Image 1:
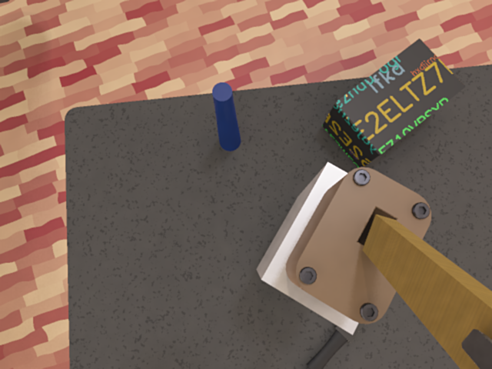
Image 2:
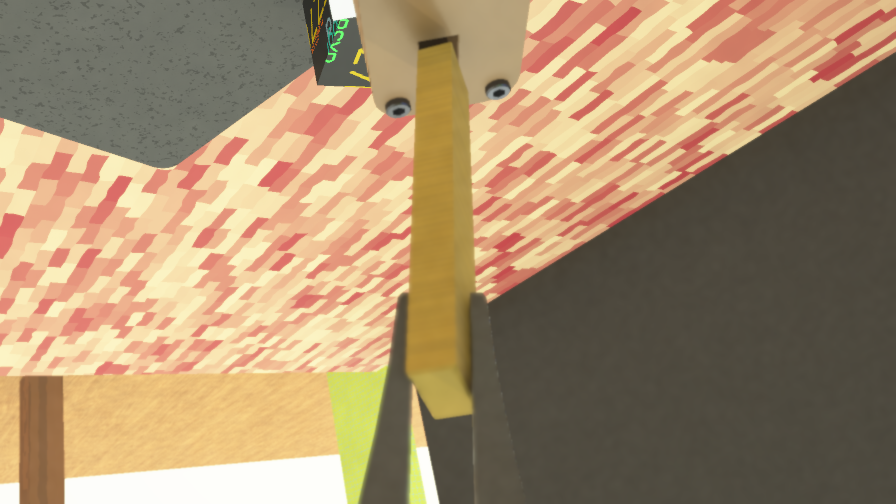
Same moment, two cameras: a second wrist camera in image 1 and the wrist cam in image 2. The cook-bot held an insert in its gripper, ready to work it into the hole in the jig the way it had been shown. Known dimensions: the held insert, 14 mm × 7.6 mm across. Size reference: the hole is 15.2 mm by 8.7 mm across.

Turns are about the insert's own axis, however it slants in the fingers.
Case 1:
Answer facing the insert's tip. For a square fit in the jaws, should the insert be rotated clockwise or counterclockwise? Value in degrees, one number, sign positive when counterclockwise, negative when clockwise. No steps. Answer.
17
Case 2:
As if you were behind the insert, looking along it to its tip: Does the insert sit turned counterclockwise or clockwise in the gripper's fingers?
counterclockwise
